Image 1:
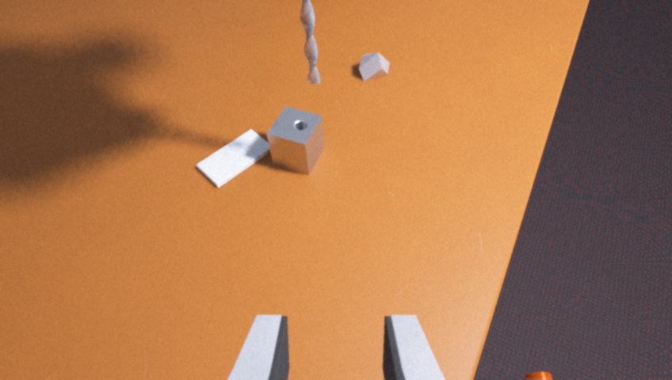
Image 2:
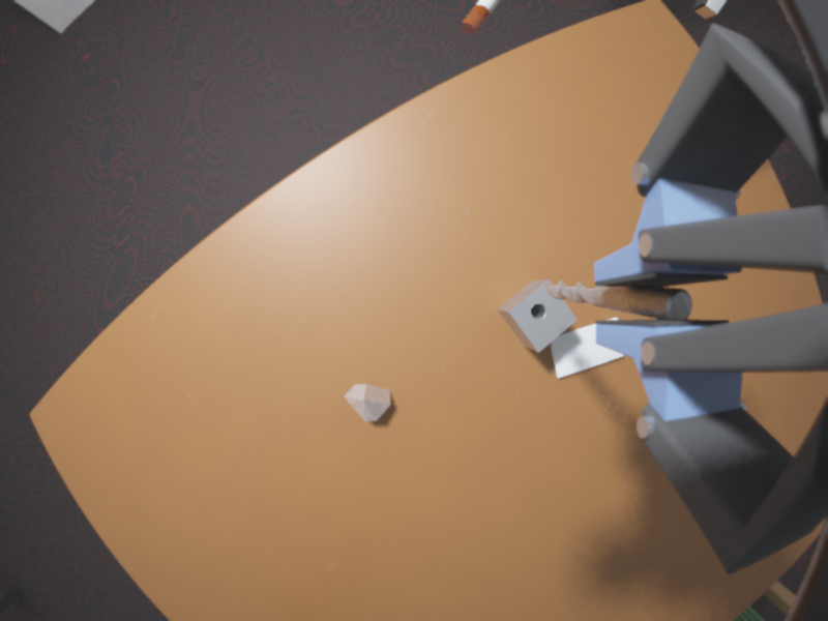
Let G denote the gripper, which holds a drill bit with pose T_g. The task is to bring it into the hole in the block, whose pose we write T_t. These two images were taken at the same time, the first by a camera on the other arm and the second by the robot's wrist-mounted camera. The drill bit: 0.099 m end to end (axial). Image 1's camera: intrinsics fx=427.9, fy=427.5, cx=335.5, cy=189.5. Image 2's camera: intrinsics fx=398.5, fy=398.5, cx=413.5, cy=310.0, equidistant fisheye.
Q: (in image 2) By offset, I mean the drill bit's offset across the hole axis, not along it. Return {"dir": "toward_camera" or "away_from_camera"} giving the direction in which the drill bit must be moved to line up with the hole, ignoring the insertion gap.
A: {"dir": "away_from_camera"}
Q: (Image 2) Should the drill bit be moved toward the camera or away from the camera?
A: away from the camera
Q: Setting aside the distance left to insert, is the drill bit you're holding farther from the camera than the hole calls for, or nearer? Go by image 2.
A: Nearer
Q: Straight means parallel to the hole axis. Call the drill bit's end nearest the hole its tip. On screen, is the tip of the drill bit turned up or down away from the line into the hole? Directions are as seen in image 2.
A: up
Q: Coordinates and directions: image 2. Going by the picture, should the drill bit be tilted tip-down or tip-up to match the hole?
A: tip-down
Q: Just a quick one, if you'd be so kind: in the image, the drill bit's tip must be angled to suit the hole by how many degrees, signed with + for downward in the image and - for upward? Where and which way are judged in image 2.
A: +3°
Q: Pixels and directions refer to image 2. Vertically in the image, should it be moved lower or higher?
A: Lower
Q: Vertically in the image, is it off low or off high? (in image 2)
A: High
